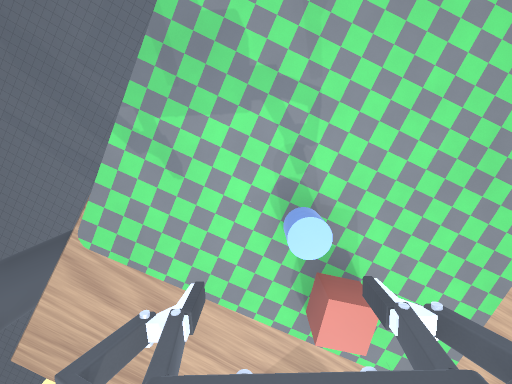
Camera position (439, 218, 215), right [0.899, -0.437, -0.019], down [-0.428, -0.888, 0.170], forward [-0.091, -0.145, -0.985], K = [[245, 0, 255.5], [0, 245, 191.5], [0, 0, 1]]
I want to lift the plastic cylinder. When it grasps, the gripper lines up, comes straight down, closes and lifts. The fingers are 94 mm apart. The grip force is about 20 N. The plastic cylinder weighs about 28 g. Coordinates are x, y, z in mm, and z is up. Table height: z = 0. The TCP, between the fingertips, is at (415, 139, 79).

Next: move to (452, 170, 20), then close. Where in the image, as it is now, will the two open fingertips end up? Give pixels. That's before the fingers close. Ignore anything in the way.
(243, 199) and (360, 194)

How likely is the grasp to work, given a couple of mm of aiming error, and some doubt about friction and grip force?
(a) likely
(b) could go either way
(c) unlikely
c
